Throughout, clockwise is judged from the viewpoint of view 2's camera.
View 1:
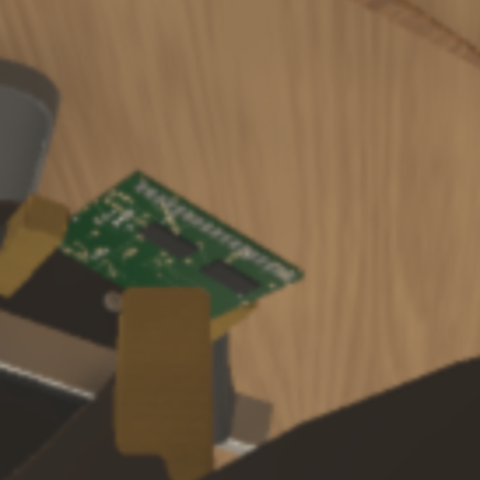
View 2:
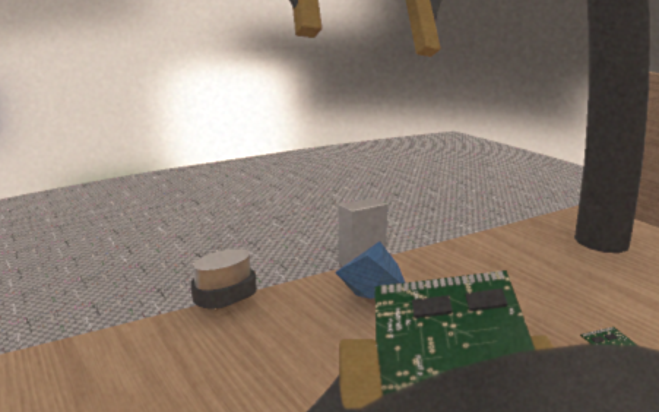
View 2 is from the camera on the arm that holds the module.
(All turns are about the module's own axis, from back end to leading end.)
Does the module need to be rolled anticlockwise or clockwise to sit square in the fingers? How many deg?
clockwise, 9.7 degrees
